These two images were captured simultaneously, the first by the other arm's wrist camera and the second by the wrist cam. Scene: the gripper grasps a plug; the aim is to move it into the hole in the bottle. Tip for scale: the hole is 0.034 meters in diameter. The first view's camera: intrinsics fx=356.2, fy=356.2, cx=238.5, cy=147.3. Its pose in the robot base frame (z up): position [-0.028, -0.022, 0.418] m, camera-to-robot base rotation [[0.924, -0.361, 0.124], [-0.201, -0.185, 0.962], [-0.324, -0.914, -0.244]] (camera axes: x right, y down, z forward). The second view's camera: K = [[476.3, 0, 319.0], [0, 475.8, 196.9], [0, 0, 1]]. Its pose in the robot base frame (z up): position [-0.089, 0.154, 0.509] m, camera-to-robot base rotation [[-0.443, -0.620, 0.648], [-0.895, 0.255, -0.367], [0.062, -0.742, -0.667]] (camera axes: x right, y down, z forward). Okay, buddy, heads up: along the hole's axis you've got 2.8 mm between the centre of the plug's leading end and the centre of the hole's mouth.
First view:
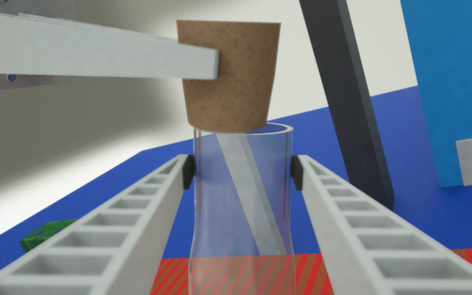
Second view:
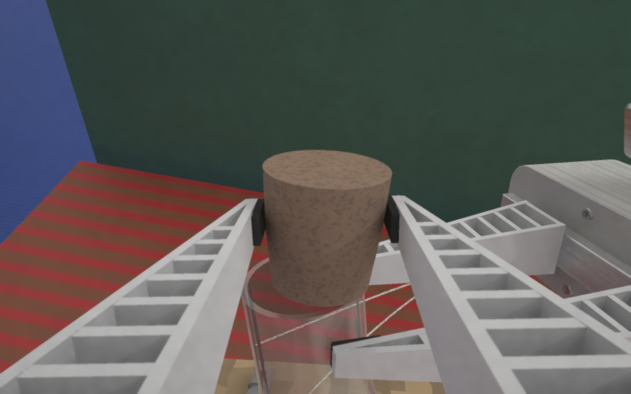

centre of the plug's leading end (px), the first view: (227, 121)
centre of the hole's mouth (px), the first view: (243, 127)
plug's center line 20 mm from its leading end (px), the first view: (228, 66)
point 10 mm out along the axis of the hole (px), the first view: (243, 101)
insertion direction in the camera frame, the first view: [-0.01, 0.98, 0.19]
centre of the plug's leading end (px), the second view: (320, 278)
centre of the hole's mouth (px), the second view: (301, 279)
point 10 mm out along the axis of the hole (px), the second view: (298, 251)
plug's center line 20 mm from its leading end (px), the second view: (324, 217)
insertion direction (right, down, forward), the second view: [0.09, 0.91, 0.41]
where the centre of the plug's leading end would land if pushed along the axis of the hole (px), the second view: (321, 286)
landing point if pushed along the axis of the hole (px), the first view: (227, 128)
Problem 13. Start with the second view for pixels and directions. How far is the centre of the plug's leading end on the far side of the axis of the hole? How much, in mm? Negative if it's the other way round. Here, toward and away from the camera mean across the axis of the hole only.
-5
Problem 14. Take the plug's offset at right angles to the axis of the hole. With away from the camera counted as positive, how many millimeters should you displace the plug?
5 mm
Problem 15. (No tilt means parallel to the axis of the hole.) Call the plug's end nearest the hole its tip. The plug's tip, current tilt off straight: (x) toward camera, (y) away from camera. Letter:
x
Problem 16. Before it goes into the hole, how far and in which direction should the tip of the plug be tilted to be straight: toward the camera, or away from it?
3° away from the camera
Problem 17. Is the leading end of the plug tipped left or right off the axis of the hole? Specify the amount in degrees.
9° left
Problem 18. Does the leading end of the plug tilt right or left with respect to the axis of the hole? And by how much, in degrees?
9° left
